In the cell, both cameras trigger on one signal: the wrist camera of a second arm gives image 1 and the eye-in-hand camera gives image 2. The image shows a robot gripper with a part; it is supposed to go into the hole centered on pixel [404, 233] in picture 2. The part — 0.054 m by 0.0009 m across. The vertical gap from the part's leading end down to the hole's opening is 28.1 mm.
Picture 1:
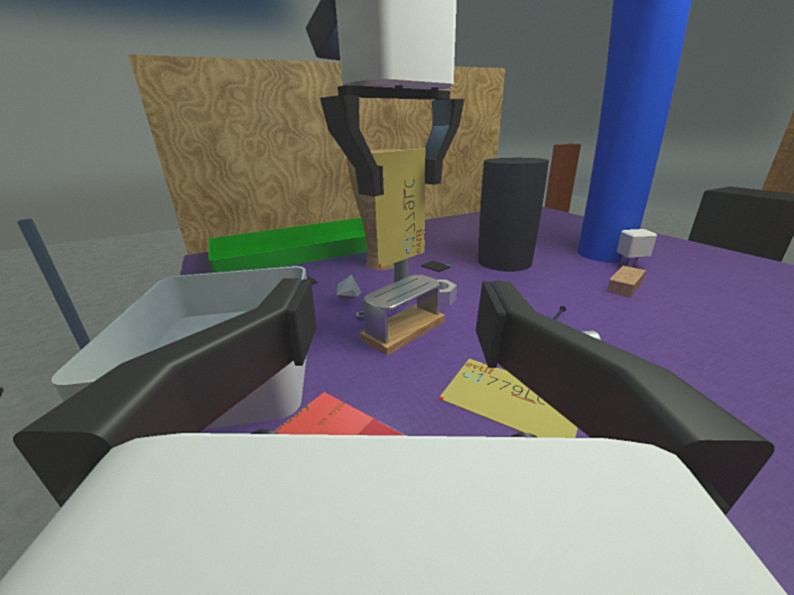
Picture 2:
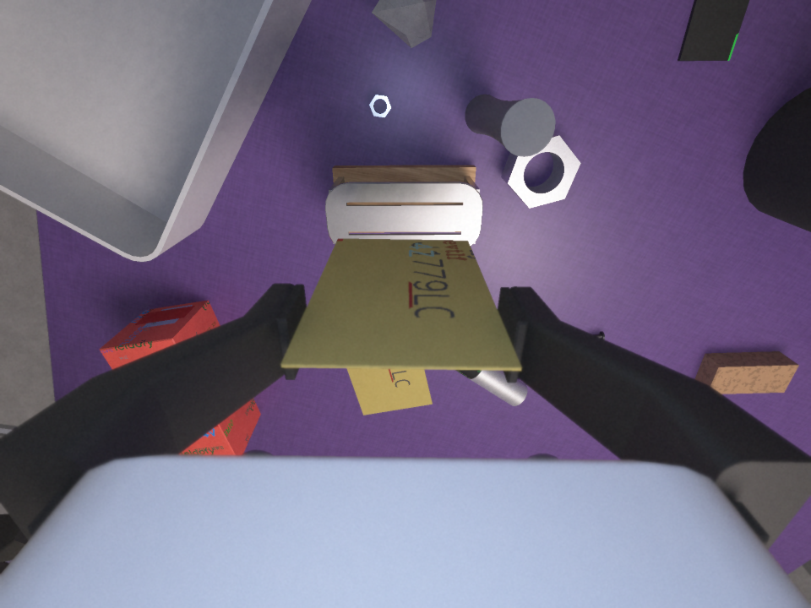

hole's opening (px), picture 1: [409, 291]
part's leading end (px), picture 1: [402, 259]
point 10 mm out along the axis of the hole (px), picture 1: [408, 281]
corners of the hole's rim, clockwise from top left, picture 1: [386, 301], [428, 282], [429, 282], [387, 302]
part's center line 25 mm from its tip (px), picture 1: [401, 230]
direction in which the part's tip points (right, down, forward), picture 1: [0.03, 0.90, 0.44]
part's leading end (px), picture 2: [402, 240]
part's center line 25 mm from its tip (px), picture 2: [402, 263]
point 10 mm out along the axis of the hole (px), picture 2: [404, 240]
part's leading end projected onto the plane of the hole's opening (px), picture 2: [403, 220]
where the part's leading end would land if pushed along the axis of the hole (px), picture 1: [403, 289]

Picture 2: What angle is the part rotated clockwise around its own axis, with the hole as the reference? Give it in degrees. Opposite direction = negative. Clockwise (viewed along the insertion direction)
+1

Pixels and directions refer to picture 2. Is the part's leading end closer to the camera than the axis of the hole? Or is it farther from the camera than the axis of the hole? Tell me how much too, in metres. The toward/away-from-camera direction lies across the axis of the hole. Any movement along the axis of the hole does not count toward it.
0.006 m closer

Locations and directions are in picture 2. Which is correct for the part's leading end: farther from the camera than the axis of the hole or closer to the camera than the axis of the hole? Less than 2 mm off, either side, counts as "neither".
closer
